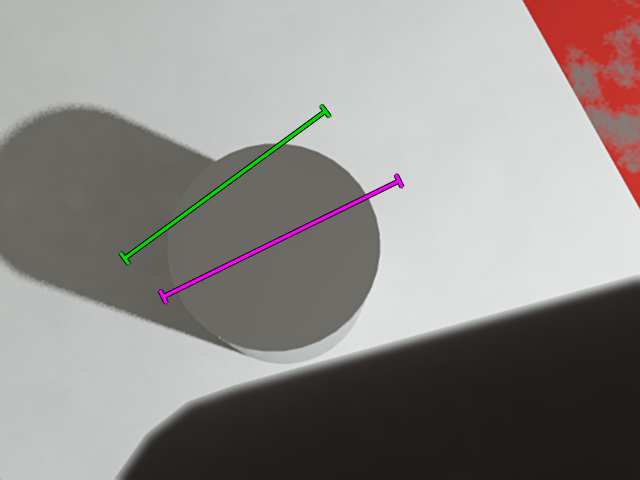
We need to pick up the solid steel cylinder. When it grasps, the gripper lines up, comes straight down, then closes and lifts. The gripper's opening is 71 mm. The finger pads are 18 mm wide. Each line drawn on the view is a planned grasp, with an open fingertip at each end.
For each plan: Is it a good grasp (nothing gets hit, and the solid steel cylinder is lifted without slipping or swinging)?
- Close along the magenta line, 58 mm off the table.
Yes
